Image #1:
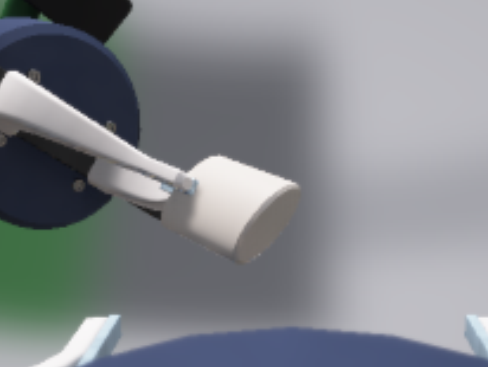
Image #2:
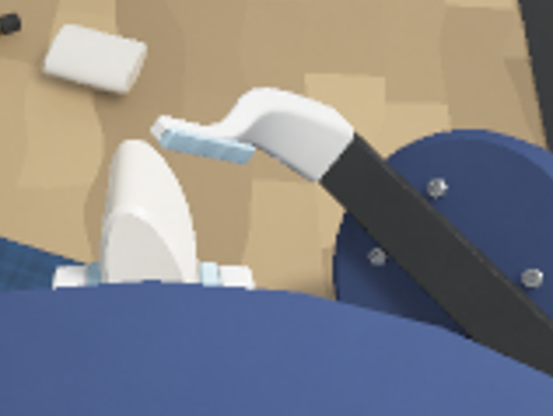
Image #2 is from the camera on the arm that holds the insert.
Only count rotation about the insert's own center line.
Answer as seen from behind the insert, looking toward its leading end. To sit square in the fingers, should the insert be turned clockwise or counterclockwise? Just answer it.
clockwise
